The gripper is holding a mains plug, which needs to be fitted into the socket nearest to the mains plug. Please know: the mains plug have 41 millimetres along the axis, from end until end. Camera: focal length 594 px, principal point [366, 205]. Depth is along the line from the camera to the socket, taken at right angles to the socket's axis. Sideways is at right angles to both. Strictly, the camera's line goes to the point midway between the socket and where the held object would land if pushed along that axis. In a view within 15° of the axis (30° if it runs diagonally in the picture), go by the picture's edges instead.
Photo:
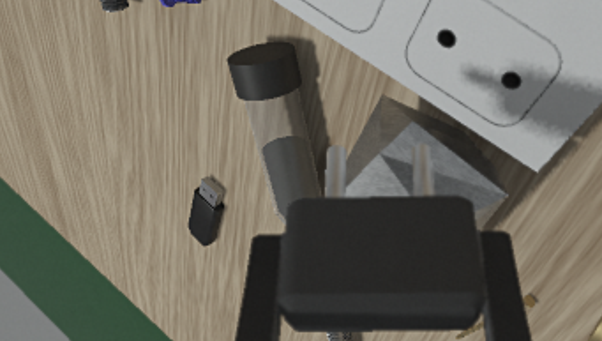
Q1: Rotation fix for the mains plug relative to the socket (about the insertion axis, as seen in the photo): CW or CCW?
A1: CW
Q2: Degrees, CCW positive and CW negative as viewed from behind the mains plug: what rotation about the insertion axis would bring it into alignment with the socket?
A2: -21°
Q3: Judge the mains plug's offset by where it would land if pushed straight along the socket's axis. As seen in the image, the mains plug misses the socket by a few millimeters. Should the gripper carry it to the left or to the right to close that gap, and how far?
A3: To the right, 7 mm
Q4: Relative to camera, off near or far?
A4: Far
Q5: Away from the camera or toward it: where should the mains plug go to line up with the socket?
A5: Toward it
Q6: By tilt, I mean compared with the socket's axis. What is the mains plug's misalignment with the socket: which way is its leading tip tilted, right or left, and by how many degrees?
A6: Left, 28 degrees
